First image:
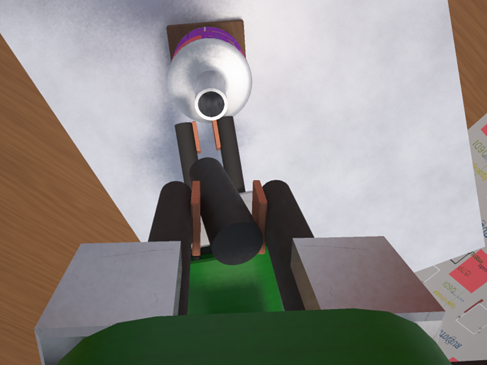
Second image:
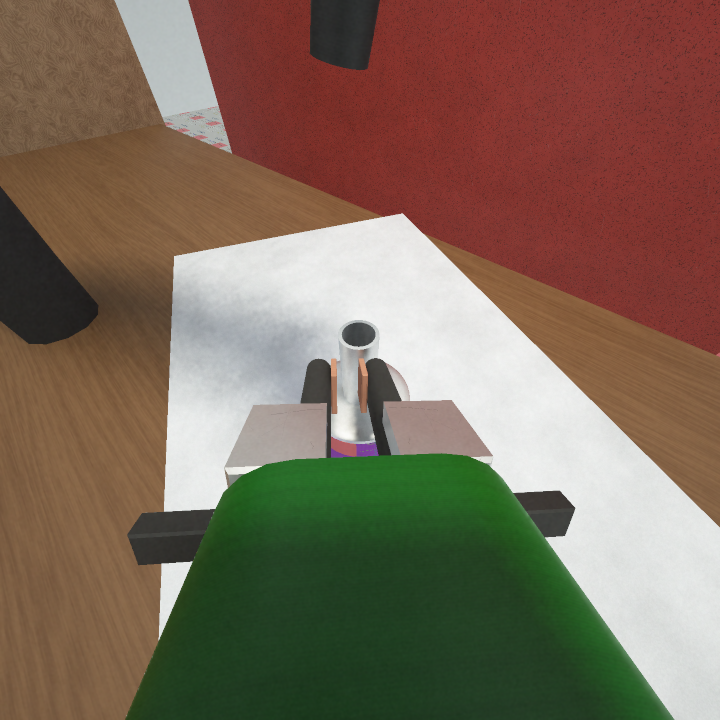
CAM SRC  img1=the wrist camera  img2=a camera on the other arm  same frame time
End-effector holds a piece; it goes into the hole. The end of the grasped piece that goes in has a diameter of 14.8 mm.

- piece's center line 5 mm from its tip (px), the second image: (342, 28)
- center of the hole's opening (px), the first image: (211, 104)
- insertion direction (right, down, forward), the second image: [0.01, 0.64, 0.77]
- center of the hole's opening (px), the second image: (358, 334)
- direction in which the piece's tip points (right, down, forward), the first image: [-0.28, -0.48, 0.83]
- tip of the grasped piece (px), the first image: (206, 172)
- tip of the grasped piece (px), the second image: (339, 59)
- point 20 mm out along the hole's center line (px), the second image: (358, 299)
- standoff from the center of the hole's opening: 89.2 mm
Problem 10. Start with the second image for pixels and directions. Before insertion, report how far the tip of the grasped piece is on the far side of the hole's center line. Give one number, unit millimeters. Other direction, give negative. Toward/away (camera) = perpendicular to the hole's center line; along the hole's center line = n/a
0.0
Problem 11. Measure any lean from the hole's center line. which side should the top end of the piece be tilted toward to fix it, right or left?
left
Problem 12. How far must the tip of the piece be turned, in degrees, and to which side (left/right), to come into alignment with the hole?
11 degrees, right
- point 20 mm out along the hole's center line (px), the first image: (211, 115)
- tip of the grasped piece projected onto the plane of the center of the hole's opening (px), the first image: (205, 105)
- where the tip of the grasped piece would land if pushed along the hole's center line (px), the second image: (351, 334)
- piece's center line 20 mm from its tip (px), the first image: (218, 199)
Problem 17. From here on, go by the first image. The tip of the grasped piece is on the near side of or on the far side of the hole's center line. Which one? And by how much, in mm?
far side, 0.3 mm
